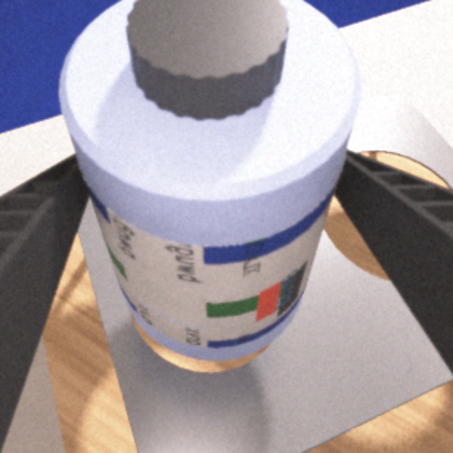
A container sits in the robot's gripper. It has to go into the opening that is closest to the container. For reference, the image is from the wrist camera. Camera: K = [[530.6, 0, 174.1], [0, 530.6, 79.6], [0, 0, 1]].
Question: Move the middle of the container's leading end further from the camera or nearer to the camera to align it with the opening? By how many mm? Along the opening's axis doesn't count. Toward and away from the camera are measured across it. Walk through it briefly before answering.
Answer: Lower end at [211, 262], opening at [206, 282]
Gap along the axis ≈ 34.1 mm
Pushed straight in, it lands at [208, 298]
Its miss has a component of 15.8 px nearer to the camera
Scale that way ≈ 2.52 px/mm
Offset = 15.8 / 2.52 = 6.3 mm
Answer: Further, 6.3 mm

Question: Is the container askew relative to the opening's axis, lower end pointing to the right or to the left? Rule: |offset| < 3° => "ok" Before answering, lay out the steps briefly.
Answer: Lower end at [211, 262]
50 mm back along its center line: [209, 183]
If it were straight, that would be at [217, 185]
The difference has a component of 7.7 px to the left
At about 3.63 px/mm, that's 7.7 / 3.63 = 2.1 mm
Its tail end leans asin(2.1 / 50) = 2° that way, so its lower end points to the right
Answer: ok

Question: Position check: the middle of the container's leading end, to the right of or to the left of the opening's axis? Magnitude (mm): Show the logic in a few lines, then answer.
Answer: Lower end at [211, 262], opening at [206, 282]
Gap along the axis ≈ 34.1 mm
Pushed straight in, it lands at [208, 298]
Its miss has a component of 3.1 px to the right
Scale that way ≈ 2.53 px/mm
Offset = 3.1 / 2.53 = 1.2 mm
Answer: Right, 1.2 mm

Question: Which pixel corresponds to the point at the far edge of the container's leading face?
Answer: [216, 187]

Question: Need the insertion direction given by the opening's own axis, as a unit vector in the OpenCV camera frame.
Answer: [0.02, 0.68, 0.74]

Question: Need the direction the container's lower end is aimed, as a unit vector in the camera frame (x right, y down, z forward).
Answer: [0.06, 0.68, 0.73]
